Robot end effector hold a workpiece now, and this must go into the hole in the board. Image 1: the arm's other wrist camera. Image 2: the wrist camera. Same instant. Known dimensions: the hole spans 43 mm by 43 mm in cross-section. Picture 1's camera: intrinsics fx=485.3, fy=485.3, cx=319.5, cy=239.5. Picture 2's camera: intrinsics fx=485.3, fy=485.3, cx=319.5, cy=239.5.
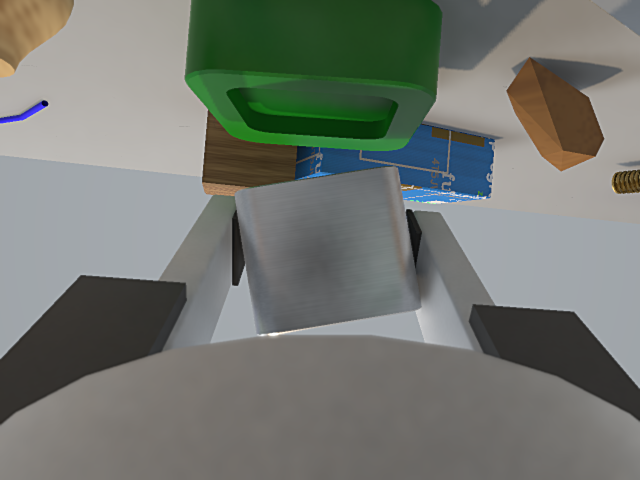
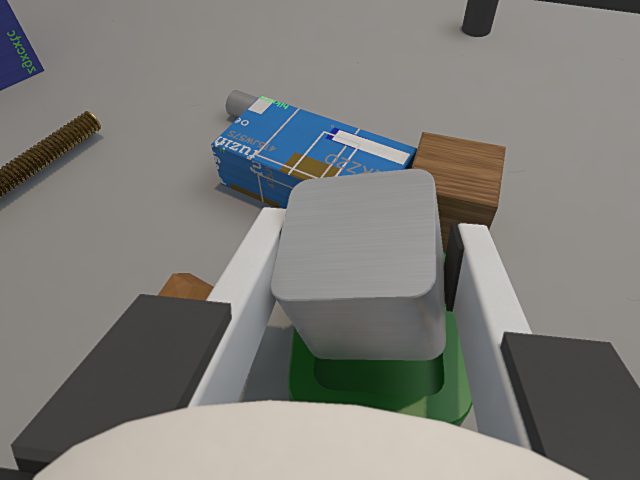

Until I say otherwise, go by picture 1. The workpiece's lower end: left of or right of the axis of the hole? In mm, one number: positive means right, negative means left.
2
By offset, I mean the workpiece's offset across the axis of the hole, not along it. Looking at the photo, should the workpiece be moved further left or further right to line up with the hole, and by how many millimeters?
Further left, 2 mm
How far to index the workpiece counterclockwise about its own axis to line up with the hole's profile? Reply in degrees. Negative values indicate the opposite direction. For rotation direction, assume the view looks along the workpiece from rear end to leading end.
3
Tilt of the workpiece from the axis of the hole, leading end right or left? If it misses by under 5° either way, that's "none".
left
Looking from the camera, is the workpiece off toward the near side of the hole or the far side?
Far side
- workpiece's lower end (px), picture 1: (315, 189)
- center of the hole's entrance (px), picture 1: (314, 117)
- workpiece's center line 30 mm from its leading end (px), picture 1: (332, 295)
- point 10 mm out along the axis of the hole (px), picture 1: (311, 153)
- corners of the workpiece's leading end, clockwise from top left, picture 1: (230, 189), (402, 162), (377, 189), (250, 209)
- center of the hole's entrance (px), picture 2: (378, 332)
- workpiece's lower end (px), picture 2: (377, 298)
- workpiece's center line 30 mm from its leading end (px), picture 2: (358, 242)
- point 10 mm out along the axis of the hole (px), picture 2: (380, 318)
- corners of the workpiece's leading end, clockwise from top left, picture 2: (323, 248), (443, 242), (446, 361), (306, 359)
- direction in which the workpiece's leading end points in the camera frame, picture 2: [0.26, 0.60, 0.76]
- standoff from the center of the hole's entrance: 20 mm
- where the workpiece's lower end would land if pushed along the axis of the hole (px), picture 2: (373, 327)
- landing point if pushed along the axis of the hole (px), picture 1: (320, 119)
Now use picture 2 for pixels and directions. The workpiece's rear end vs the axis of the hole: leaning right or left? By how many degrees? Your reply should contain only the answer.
left, 14°
